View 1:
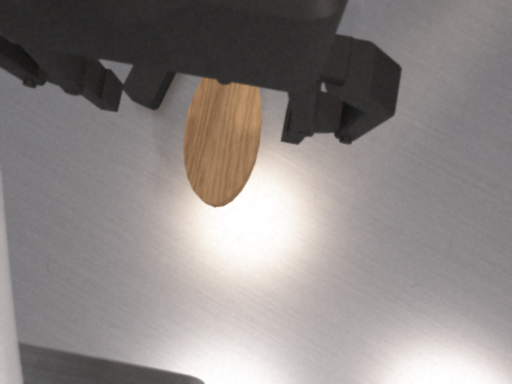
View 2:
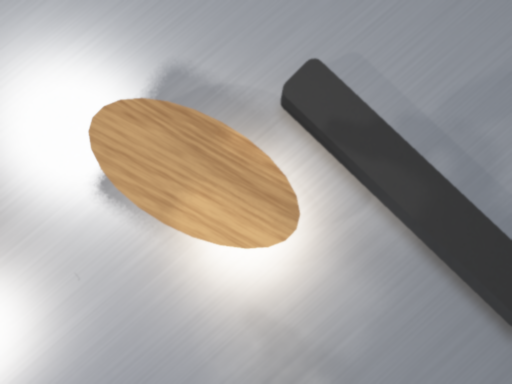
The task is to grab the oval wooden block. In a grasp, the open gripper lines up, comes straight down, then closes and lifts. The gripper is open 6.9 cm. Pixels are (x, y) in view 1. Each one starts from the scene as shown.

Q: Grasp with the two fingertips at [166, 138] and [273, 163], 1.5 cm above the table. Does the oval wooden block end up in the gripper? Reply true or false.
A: true

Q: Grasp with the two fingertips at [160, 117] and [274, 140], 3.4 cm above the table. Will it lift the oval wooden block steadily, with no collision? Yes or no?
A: No

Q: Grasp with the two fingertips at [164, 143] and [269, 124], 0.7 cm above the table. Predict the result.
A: It's held firmly, and lifts cleanly.

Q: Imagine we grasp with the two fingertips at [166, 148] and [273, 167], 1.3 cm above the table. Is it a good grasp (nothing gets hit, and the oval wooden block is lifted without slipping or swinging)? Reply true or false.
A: true

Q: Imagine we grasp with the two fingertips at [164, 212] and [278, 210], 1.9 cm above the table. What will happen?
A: A finger catches its edge, and pushes it aside.

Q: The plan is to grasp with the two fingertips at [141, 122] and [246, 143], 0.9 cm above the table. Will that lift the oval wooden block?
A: No

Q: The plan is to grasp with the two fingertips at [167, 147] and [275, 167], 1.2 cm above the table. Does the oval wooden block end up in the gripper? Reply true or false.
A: true

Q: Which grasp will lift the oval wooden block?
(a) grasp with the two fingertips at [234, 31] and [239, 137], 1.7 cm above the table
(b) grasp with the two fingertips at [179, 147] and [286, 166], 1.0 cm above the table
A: (b)

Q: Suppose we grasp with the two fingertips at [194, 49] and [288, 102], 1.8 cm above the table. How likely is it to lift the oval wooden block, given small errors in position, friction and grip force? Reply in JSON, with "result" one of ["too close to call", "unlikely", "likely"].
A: {"result": "too close to call"}

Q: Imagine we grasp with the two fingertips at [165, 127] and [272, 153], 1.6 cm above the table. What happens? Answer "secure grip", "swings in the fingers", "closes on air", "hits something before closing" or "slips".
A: secure grip
